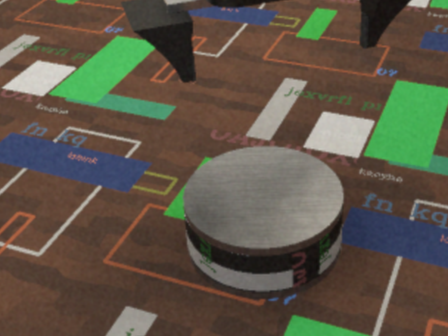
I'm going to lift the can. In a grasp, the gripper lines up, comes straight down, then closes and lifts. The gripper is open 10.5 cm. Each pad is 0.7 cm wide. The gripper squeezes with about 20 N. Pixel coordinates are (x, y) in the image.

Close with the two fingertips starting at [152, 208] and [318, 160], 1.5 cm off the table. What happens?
It slips out as the fingers close.
